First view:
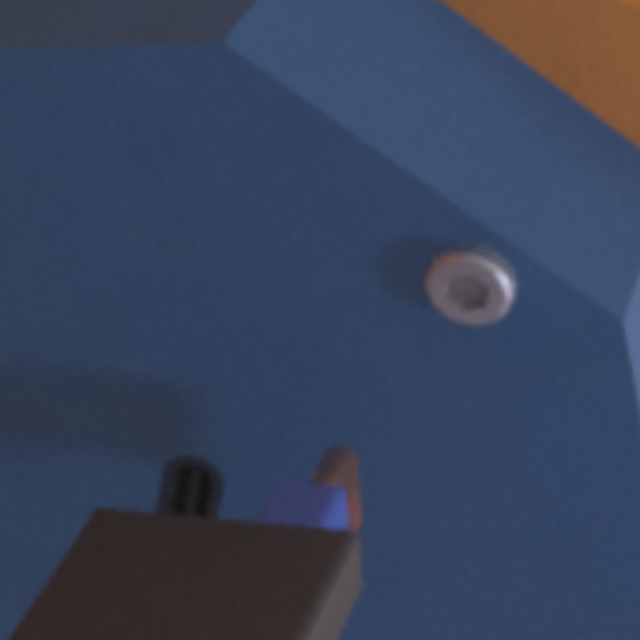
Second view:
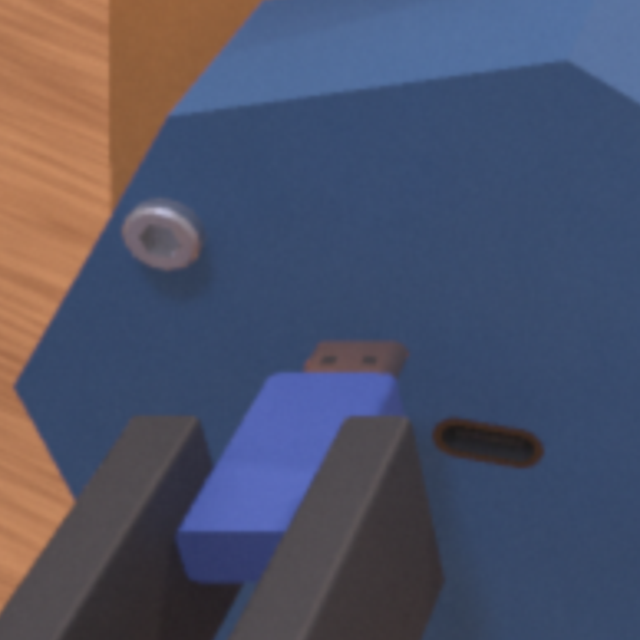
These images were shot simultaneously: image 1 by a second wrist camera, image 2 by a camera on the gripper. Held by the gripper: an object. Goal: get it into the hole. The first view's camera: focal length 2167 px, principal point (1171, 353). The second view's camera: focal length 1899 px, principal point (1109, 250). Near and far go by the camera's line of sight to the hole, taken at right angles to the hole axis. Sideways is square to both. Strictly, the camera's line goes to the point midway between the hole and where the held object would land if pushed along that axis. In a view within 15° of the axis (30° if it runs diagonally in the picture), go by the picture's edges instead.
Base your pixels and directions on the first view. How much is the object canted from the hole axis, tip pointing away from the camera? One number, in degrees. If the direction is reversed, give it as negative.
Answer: 1
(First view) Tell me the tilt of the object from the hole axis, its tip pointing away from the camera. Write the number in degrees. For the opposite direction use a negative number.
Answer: 1
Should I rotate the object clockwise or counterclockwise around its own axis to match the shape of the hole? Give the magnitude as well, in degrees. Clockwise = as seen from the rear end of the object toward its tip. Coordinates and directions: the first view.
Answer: Clockwise, 13°
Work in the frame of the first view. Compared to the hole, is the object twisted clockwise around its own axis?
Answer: No
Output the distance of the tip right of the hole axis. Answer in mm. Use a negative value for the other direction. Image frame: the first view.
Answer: 9.9
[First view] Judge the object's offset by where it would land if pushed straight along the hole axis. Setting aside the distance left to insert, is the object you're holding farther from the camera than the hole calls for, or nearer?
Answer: Nearer
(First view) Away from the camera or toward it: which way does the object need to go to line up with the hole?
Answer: away
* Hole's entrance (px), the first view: (188, 506)
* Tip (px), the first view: (344, 486)
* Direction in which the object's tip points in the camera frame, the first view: [-0.03, -0.53, 0.85]
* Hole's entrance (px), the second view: (488, 443)
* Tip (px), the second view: (363, 350)
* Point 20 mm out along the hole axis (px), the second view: (435, 579)
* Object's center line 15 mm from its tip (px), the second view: (308, 452)
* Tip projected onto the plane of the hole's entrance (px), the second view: (380, 317)
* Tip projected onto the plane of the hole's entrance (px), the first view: (363, 446)
